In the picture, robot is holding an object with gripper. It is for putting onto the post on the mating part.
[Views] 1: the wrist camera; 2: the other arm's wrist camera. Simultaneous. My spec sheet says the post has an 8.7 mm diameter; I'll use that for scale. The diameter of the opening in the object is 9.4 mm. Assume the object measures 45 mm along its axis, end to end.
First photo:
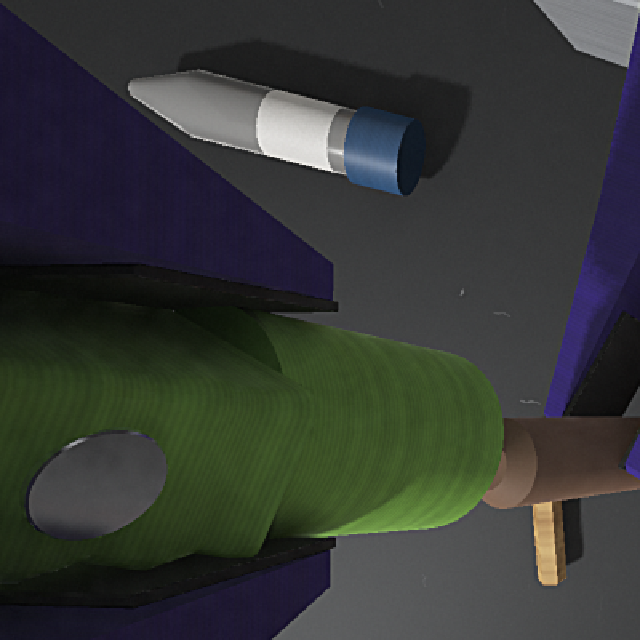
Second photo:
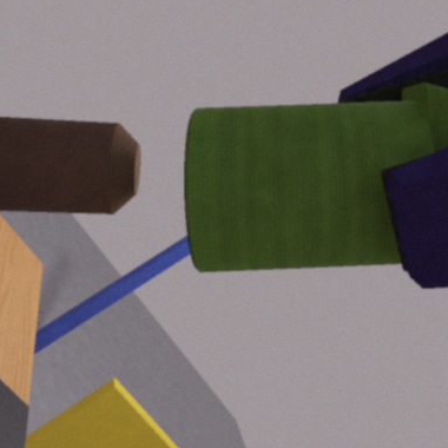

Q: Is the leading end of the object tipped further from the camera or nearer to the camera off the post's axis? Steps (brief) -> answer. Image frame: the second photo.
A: If it were straight, the object would be seen about 89° from end-on
It's seen about 82° from end-on
Its tail end leans 89 - 82 = 7° nearer to the camera, so its leading end points further from the camera
So: further
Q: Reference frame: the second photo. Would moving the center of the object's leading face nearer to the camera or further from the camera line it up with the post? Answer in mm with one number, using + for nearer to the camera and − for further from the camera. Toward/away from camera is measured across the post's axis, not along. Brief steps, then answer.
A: The second photo: leading end at (197, 189), post at (137, 169)
The first photo: leading end at (432, 439), post at (486, 464)
Let g be the gap along the axis, d the offset away from the second photo's camera, and s the offset downward in the second photo
s ≈ 1.7 mm
In the second photo it looks 5.5 mm out along the axis: 0.99 g + 0.11 d = 5.5
In the first photo it looks -2.5 mm across the axis (down is positive): 0.83 d - 0.55 s = -2.5
Solving: g = 5.8 mm, d = -1.9 mm
So: -1.9
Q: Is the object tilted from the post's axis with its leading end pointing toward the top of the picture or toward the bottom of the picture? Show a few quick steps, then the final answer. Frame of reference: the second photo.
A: Leading end at (197, 189)
10 mm back along its center line: (304, 185)
If it were straight, that would be at (302, 193)
The difference has a component of 8.1 px toward the top of the picture
At about 10.56 px/mm, that's 8.1 / 10.56 = 0.8 mm
Its tail end leans asin(0.8 / 10) = 5° that way, so its leading end points toward the bottom of the picture
So: down
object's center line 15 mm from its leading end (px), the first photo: (274, 427)
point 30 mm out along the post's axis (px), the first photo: (93, 493)
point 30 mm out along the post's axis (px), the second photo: (435, 181)
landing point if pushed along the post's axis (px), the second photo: (134, 187)
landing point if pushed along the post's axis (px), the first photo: (482, 437)
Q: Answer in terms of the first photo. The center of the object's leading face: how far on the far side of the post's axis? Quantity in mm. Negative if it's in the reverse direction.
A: 0.4
